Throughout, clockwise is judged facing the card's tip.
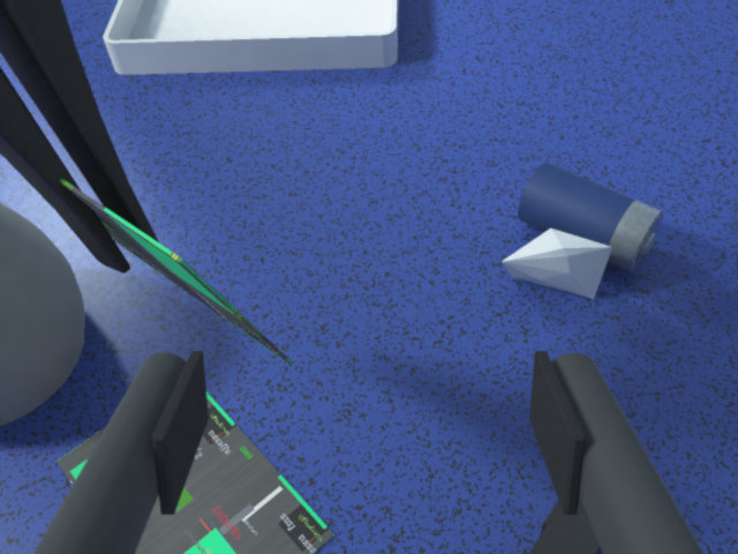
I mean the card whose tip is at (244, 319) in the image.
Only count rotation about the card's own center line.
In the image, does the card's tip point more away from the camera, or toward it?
Toward

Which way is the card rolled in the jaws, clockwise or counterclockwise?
Counterclockwise

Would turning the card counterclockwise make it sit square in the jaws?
No
